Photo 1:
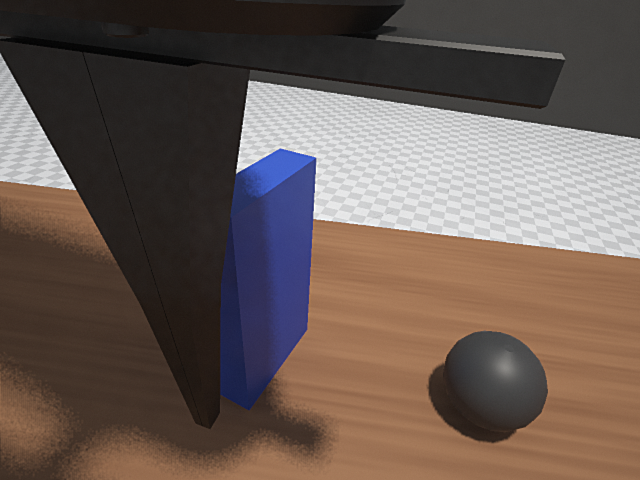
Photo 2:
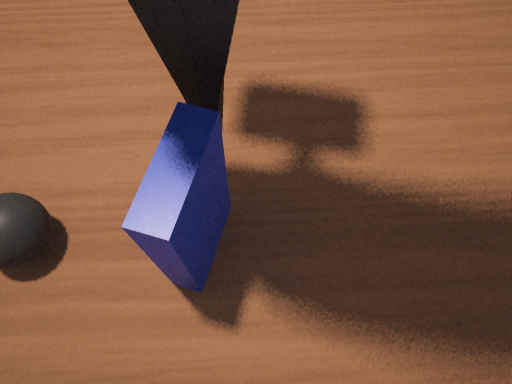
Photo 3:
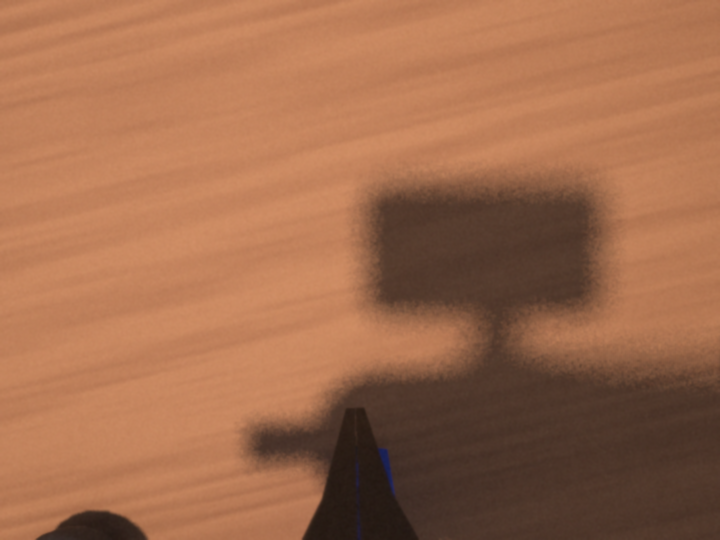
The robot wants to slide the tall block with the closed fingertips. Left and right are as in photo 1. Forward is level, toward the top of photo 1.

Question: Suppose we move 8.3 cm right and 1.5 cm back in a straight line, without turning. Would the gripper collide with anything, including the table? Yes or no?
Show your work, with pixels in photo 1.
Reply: Path of the gripper's tip: [208, 420] to [449, 473]
Height above the table: 2.1 cm to 2.1 cm
Nothing is in the way.
Answer: No
